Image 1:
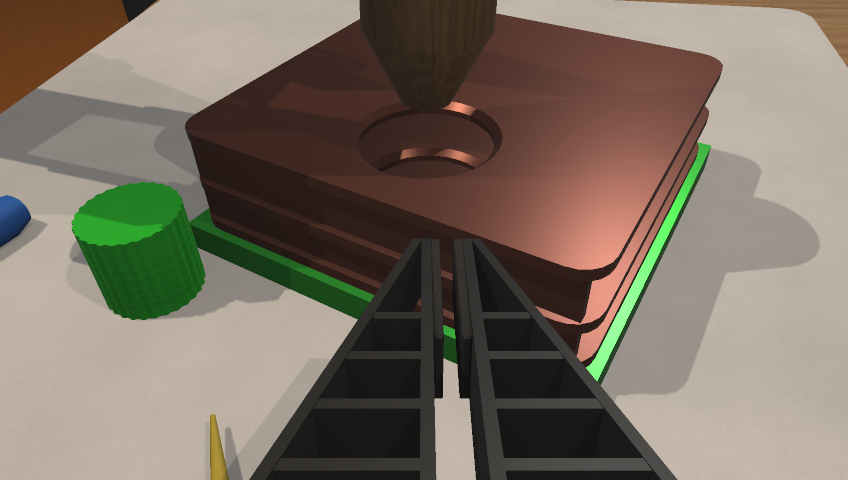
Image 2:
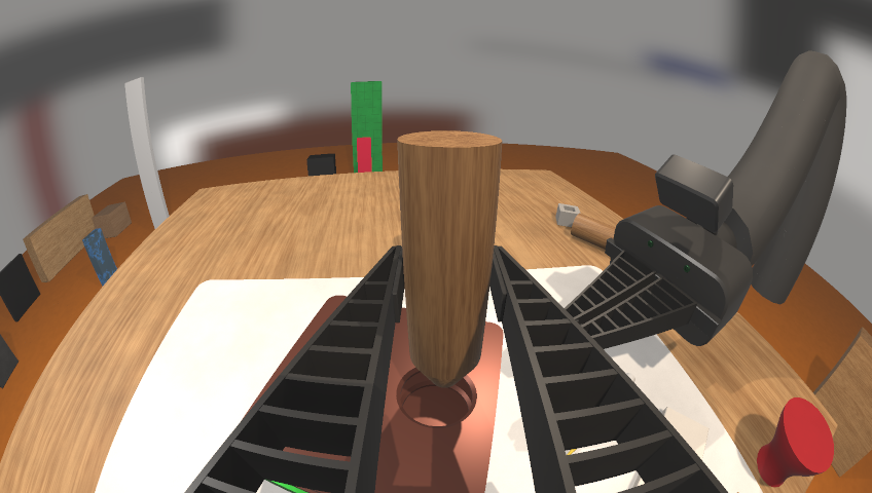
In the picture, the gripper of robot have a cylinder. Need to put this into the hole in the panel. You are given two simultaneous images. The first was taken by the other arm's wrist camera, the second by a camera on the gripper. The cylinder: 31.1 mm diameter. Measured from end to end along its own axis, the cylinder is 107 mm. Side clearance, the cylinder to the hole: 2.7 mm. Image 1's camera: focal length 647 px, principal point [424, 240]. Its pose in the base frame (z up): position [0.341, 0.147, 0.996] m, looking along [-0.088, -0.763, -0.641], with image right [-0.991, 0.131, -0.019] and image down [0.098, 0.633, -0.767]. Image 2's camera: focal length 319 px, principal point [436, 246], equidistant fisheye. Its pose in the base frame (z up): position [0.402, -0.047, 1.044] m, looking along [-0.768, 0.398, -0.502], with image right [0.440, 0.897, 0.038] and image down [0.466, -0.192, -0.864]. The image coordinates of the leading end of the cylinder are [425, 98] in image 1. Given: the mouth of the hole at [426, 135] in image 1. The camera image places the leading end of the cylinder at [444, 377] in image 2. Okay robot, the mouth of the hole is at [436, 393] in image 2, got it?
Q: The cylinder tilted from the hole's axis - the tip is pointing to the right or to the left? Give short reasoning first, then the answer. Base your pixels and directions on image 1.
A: Tip at [425, 98]
20 mm back along its center line: [427, 18]
If it were straight, that would be at [424, 19]
The difference has a component of 3.4 px to the right
At about 4.35 px/mm, that's 3.4 / 4.35 = 0.8 mm
Its tail end leans asin(0.8 / 20) = 2° that way, so its tip points to the left
So: Left

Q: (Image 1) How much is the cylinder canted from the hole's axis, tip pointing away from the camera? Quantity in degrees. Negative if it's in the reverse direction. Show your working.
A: If it were straight, the cylinder would be seen about 62° from end-on
It's seen about 64° from end-on
Its tail end leans 64 - 62 = 2° further from the camera, so its tip points nearer to the camera
So: -2

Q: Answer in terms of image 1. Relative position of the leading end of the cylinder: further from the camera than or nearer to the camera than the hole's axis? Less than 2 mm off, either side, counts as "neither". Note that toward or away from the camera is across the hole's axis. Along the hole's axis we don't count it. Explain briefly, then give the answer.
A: Image 1: tip at [425, 98], hole at [426, 135]
Image 2: tip at [444, 377], hole at [436, 393]
Let g be the gap along the axis, d the offset away from image 1's camera, and s the offset to the right in image 1
s ≈ 0.2 mm
In image 1 it looks 9.1 mm out along the axis: 0.86 g + 0.51 d = 9.1
In image 2 it looks 3.2 mm across the axis (right is positive): -0.92 d - 0.38 s = 3.2
Solving: g = 12.7 mm, d = -3.6 mm
So: Nearer
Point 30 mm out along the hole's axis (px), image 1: [423, 24]
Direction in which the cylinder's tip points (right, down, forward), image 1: [-0.02, 0.78, 0.62]
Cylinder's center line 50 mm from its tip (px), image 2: [446, 294]
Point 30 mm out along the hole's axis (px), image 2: [439, 356]
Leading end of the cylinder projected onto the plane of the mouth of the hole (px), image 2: [443, 391]
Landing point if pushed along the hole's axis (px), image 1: [426, 142]

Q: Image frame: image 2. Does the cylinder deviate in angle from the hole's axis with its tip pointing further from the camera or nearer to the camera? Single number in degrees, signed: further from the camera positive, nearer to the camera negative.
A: -1

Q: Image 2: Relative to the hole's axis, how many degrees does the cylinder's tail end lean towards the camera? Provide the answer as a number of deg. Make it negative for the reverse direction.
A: -1
